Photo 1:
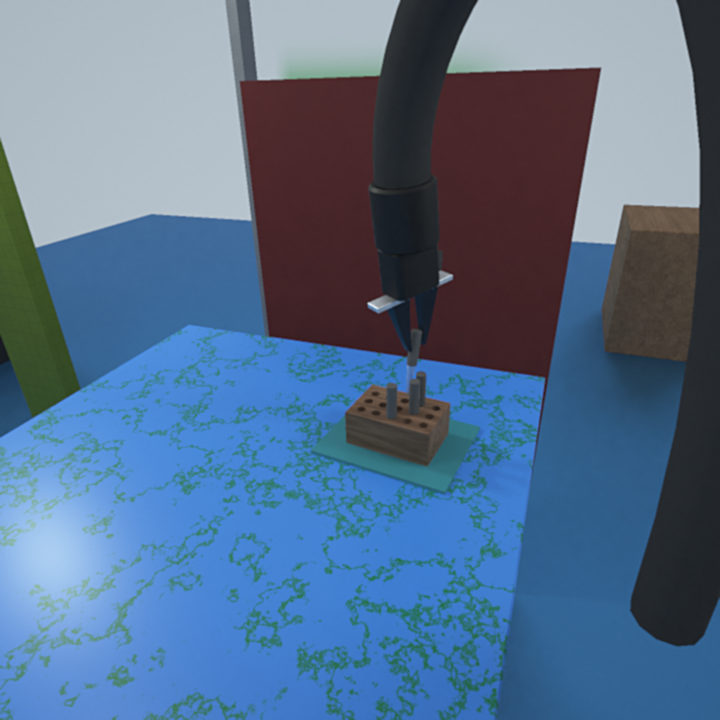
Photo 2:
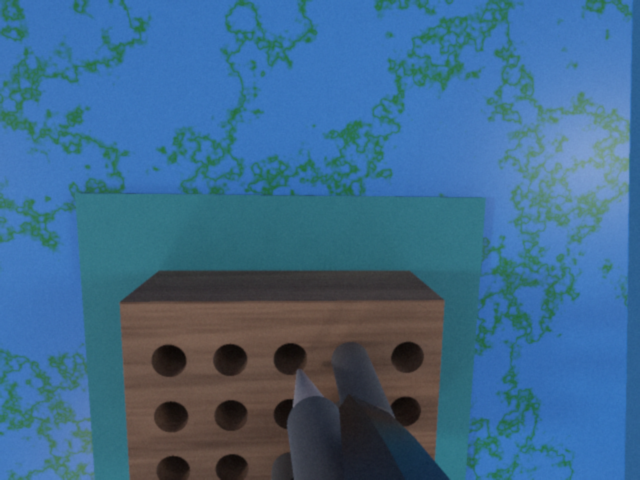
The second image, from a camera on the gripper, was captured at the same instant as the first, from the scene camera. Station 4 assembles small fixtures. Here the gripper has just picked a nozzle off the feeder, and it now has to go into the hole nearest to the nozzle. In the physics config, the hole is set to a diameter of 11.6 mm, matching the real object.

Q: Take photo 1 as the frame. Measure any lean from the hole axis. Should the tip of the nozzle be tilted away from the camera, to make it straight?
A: Yes

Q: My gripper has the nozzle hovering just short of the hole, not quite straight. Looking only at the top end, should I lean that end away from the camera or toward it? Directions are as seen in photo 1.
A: Toward the camera.

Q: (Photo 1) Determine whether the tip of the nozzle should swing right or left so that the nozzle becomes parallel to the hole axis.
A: Right

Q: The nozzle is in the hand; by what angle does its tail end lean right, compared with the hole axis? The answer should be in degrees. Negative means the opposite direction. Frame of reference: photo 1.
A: 7

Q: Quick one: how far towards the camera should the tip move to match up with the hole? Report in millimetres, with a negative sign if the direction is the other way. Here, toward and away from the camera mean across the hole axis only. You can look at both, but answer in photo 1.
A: -2.9

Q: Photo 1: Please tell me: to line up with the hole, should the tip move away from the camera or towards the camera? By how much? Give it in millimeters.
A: 2.9 mm away
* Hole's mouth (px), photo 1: (404, 400)
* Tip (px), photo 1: (406, 397)
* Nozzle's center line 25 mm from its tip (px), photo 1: (409, 379)
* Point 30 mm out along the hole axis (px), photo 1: (405, 379)
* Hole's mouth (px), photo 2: (290, 359)
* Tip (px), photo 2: (299, 372)
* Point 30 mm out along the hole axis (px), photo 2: (291, 404)
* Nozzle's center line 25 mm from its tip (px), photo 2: (306, 396)
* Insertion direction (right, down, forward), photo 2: [-0.07, -0.16, 0.99]
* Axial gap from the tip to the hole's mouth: 6.1 mm
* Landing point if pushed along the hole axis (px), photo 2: (299, 364)
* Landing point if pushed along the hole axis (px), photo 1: (406, 402)

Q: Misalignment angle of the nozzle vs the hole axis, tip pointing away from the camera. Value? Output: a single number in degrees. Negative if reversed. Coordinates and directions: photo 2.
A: 10

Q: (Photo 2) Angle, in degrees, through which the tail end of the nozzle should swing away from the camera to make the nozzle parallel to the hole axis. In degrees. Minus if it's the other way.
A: 10
